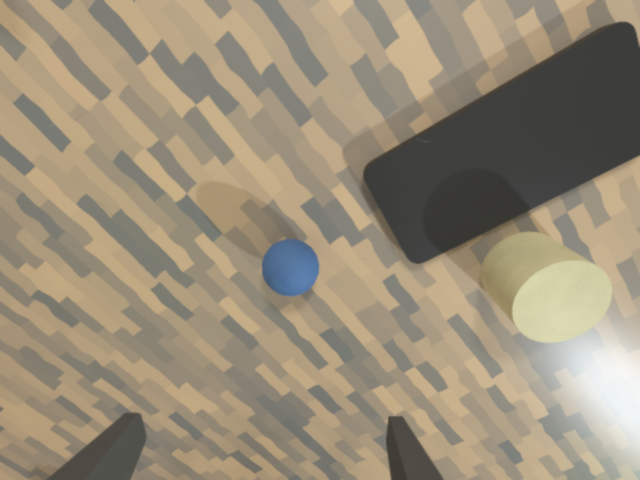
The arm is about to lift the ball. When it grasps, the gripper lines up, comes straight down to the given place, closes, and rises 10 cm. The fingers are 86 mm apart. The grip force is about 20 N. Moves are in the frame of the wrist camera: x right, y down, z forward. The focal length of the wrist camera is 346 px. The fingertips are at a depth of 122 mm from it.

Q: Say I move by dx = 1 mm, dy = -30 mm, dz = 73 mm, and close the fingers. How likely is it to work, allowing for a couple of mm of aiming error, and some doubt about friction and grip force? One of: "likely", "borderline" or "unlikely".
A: unlikely

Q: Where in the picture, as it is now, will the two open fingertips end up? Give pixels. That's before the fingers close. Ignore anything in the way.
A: (210, 302) and (363, 304)

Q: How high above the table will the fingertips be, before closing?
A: 26 mm
